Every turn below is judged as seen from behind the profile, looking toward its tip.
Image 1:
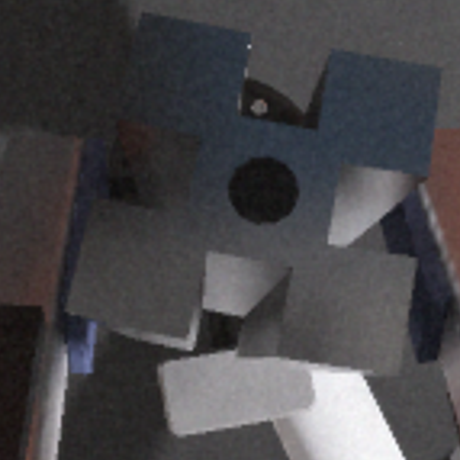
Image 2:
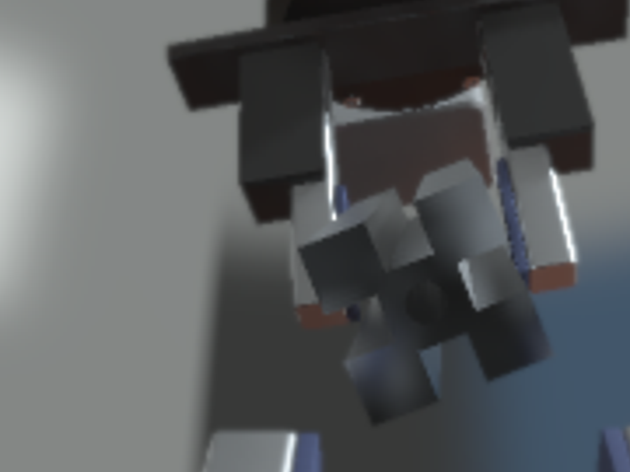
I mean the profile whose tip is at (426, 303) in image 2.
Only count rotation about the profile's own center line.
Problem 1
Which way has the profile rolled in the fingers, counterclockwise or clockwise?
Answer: clockwise
